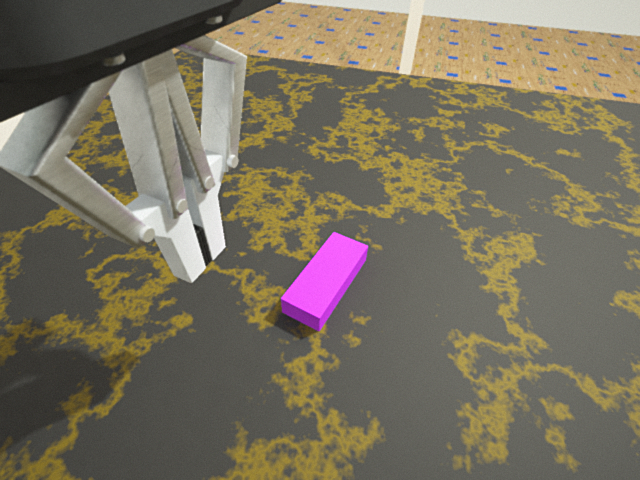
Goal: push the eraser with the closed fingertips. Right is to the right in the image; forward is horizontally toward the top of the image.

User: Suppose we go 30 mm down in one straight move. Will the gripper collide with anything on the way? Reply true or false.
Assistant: false
